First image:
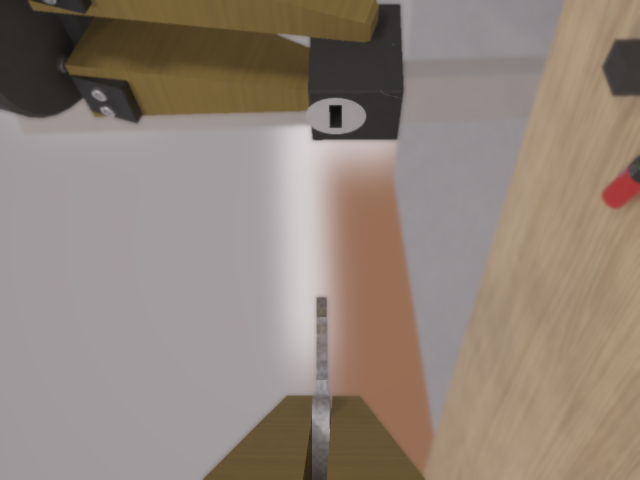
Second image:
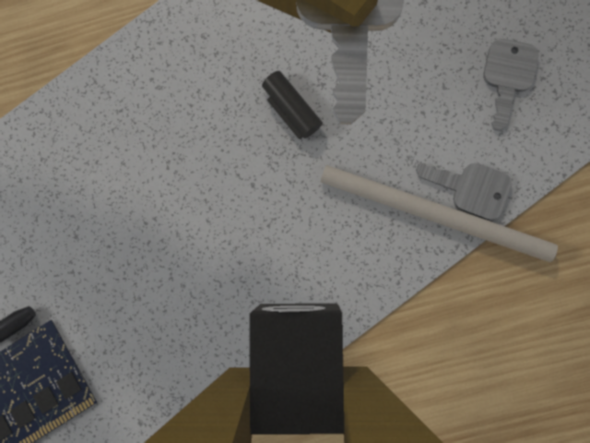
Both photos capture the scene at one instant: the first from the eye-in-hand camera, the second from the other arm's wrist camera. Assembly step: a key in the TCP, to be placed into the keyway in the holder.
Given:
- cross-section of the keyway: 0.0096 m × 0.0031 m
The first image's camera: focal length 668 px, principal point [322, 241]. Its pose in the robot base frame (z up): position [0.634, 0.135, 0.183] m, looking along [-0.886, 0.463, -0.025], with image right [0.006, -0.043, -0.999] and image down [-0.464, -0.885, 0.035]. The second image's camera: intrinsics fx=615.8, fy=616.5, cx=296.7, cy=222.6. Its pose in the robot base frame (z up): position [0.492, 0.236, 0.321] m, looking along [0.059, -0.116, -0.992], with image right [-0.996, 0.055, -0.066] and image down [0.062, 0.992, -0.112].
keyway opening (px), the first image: [335, 116]
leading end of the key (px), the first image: [321, 298]
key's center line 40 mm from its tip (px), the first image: [322, 476]
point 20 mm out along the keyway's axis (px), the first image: [334, 187]
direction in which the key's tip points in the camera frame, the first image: [-0.01, -0.93, 0.38]
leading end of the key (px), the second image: [345, 123]
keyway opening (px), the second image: [293, 308]
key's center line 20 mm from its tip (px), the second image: [348, 39]
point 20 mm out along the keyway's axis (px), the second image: [292, 223]
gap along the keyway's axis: 43.1 mm
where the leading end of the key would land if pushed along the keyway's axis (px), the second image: [348, 309]
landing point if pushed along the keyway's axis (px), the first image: [324, 145]

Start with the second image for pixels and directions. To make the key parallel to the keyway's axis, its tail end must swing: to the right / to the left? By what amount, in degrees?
left, 2.8°

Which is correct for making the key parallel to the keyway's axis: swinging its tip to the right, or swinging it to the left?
right

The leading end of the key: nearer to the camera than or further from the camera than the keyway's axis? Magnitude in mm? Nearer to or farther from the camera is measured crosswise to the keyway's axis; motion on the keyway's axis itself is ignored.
nearer, 3.0 mm

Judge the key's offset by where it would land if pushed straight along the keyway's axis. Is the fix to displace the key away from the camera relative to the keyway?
Yes

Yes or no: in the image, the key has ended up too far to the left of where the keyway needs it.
No

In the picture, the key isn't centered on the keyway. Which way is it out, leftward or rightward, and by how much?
Rightward, 12.8 mm

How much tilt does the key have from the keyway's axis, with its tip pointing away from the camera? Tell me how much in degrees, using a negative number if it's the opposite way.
-1.3

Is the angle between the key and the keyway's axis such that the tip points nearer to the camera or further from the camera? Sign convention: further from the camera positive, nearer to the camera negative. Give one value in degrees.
-1.3
